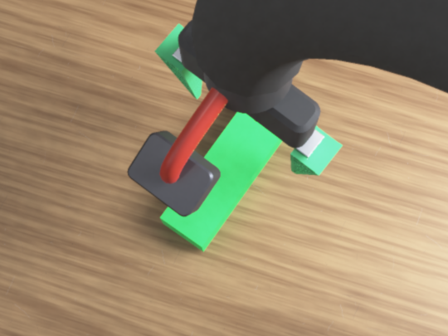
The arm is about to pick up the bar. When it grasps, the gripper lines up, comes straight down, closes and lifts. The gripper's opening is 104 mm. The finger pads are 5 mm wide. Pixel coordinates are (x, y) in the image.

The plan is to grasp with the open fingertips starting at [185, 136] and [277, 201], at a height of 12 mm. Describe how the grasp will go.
It's held firmly, and lifts cleanly.
